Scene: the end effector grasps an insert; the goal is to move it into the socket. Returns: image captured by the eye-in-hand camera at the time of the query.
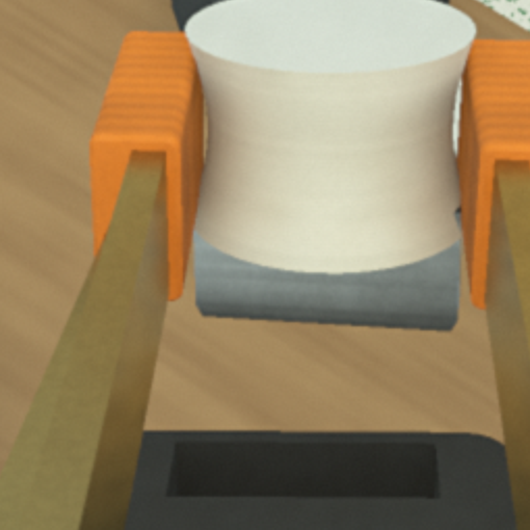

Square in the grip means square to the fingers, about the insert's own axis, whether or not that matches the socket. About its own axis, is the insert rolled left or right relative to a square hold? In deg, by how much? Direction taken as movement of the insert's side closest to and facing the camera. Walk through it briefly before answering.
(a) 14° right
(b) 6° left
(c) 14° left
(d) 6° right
Across its leading end, its midline runs from (210,297) to (452,312)
Square in the fingers, that would run from (208,304) to (452,305)
So it's rolled about 6° left
=> b
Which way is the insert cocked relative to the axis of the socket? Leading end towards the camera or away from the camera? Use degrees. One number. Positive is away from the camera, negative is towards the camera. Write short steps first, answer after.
If it were straight, the insert would be seen about 61° from end-on
It's seen about 62° from end-on
Its tail end leans 62 - 61 = 1° away from the camera, so its leading end points towards the camera
=> -1
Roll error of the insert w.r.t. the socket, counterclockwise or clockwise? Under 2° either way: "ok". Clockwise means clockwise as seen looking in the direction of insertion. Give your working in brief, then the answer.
Across its leading end, its midline runs from (210,297) to (452,312)
Matched to the socket, that would run from (208,304) to (452,305)
So it's rolled about 6° clockwise
=> clockwise
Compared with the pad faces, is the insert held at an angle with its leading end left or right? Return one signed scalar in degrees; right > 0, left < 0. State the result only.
1
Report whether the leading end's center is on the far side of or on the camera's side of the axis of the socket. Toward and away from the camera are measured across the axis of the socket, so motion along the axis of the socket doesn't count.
far side
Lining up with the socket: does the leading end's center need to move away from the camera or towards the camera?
towards
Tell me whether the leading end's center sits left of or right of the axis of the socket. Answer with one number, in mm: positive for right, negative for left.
3.3
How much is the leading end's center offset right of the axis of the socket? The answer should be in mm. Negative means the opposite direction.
3.3
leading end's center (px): (330,304)
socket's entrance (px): (304,469)
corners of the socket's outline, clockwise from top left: (175,441), (435,443), (440,498), (165,496)
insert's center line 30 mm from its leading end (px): (330,71)
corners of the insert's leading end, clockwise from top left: (218,279), (454,293), (450,331), (202,316)
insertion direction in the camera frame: [0.01, 0.95, 0.31]
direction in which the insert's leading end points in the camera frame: [0.00, 0.96, 0.29]
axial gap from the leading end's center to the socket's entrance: 17.1 mm
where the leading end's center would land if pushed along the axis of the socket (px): (330,426)
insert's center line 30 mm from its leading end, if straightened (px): (329,73)
